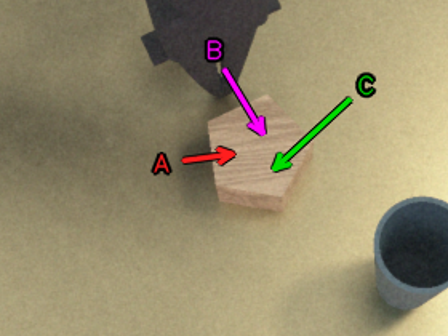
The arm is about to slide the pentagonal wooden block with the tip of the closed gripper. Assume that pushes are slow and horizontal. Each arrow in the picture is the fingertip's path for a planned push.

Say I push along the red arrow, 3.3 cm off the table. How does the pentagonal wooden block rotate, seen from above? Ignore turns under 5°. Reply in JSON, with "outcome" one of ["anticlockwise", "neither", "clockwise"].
{"outcome": "neither"}
